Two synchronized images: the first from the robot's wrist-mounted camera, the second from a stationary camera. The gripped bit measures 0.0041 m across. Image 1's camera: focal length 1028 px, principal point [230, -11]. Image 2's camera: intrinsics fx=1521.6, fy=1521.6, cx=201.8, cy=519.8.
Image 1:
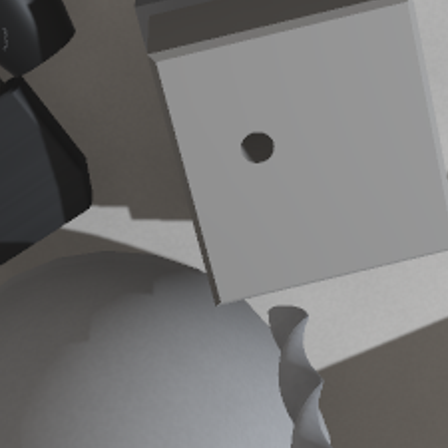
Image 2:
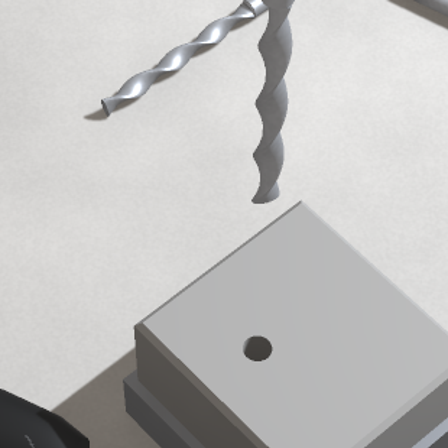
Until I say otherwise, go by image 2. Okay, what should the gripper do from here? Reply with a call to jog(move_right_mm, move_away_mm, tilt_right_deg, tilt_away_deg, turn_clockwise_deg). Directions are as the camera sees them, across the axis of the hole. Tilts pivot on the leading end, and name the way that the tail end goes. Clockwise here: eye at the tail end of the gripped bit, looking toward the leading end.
jog(0.2, 0.2, 0, 0, 0)
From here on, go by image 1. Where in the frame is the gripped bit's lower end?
[287, 313]
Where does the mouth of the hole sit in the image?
[257, 147]
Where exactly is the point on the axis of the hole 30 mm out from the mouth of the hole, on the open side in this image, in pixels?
[280, 261]
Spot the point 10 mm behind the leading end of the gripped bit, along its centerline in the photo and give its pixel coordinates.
[299, 375]
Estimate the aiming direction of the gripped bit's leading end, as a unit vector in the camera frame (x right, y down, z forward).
[-0.06, -0.27, 0.96]
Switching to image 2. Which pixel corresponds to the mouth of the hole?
[257, 348]
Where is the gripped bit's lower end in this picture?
[265, 197]
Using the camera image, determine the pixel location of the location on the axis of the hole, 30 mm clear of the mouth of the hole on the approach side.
[264, 238]
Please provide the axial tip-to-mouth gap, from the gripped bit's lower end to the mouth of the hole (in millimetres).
39.8 mm
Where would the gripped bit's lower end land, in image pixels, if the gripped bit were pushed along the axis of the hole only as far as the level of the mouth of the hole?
[255, 349]
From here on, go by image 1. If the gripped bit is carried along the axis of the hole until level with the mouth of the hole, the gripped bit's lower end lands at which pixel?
[255, 147]
